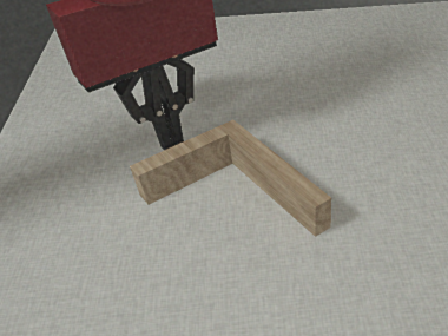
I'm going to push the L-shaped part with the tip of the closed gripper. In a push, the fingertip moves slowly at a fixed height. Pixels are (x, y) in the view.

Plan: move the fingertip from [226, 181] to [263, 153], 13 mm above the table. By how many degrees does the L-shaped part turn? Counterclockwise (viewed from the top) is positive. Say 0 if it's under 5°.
0
